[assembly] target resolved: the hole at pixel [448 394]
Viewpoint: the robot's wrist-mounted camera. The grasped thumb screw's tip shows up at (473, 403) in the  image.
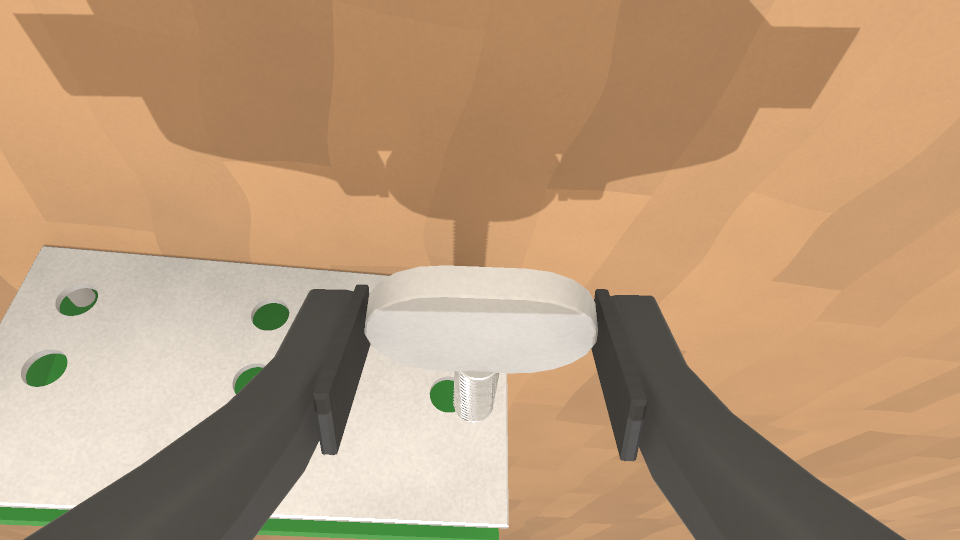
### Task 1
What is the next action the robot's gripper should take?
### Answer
Swing the grasped thumb screw's rear end 5° right, pivoting on its leading end. Shift the grasped thumb screw 5.6 mm left and 6.2 mm away from the camera. Then guide it straight in.
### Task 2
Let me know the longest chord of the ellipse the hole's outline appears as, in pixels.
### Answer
38 px
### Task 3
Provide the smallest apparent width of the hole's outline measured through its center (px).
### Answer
36 px
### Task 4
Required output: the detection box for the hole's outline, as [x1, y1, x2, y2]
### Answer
[429, 376, 467, 412]
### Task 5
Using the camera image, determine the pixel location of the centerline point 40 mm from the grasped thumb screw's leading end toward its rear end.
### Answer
(483, 298)
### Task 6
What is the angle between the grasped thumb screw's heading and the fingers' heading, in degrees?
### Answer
63°
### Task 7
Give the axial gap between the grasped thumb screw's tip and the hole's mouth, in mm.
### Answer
14.4 mm
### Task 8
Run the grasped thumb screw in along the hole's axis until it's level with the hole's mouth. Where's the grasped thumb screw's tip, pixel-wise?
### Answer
(465, 427)
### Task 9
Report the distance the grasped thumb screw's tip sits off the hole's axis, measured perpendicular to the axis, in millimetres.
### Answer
8.4 mm
